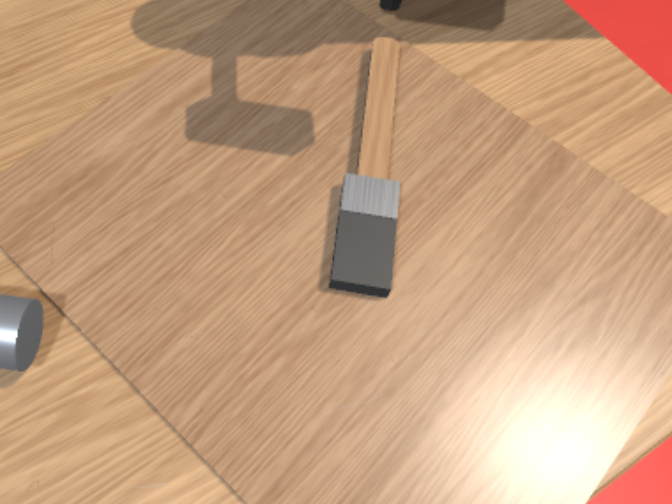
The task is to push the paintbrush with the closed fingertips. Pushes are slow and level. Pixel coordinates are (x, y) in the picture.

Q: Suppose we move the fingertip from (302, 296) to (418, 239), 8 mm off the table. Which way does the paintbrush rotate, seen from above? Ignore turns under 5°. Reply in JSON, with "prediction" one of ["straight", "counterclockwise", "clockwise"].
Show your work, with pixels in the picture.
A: In the picture, it goes mostly right.
The center of mass is at (372, 170).
The push's line passes below the center of mass.
Pushing right, below the center of mass, turns it counterclockwise.
Answer: {"prediction": "counterclockwise"}
